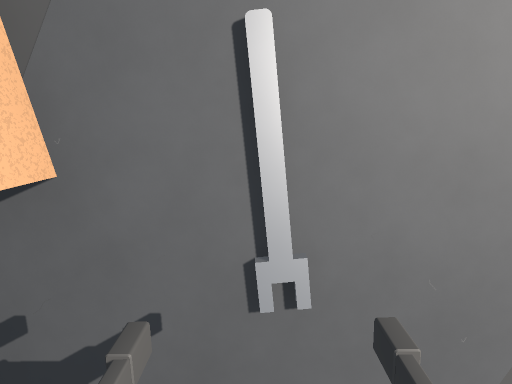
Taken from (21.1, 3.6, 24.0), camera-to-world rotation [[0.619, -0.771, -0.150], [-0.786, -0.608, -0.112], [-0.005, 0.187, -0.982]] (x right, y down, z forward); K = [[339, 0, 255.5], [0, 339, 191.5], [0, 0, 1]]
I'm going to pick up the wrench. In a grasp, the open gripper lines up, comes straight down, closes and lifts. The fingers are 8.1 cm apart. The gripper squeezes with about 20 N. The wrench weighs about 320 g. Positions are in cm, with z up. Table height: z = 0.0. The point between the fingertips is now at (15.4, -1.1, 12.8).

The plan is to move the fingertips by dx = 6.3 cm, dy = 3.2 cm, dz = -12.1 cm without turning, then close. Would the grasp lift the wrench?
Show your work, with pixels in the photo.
Open fingertips: (221, 136) and (340, 134)
Their height above the table: 0.7 cm
Way in: clear.
The fingers overlap it by 0.3 cm from their tips.
Width at the pads: 1.7 cm
Once gripped, the pads press on it head-on.
Weight: about 320 g
Center of mass: (273, 185), 3.4 cm horizontally from the middle of where it's gripped
The pads can hold that.
Answer: Yes

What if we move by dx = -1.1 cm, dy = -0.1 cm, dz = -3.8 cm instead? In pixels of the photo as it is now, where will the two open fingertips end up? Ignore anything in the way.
(164, 305) and (332, 302)

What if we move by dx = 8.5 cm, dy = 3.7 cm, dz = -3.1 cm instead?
(220, 92) and (420, 88)

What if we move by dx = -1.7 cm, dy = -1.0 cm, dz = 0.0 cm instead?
(147, 383) and (362, 379)

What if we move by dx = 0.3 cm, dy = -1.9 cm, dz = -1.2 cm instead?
(204, 340) and (404, 336)

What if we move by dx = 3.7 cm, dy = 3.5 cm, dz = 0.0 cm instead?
(130, 201) and (370, 196)

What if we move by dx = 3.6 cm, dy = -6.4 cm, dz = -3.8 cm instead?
(327, 311) and (497, 308)

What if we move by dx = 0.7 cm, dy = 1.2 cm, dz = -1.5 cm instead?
(148, 285) and (349, 281)
